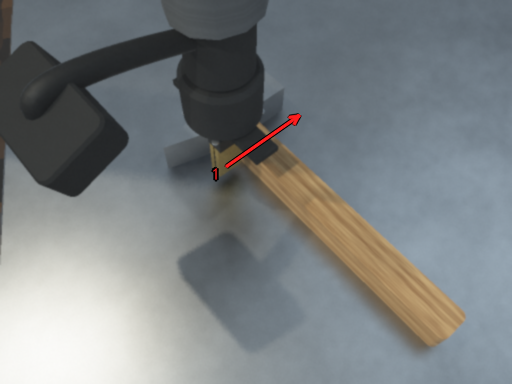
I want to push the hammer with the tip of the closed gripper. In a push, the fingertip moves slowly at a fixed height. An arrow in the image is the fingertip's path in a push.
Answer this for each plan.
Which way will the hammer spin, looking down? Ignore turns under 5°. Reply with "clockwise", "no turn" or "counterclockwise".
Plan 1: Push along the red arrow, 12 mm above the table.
counterclockwise
